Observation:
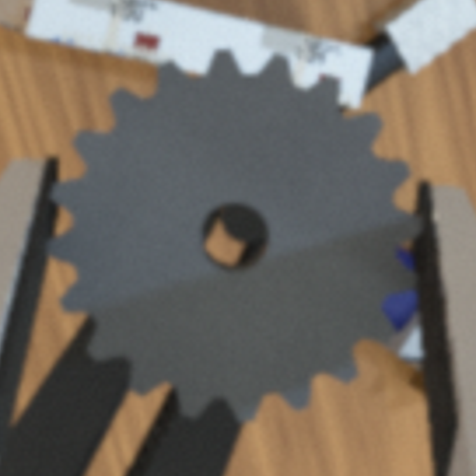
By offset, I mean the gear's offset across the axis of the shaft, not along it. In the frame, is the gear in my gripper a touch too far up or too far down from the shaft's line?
down
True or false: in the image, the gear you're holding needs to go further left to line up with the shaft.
False
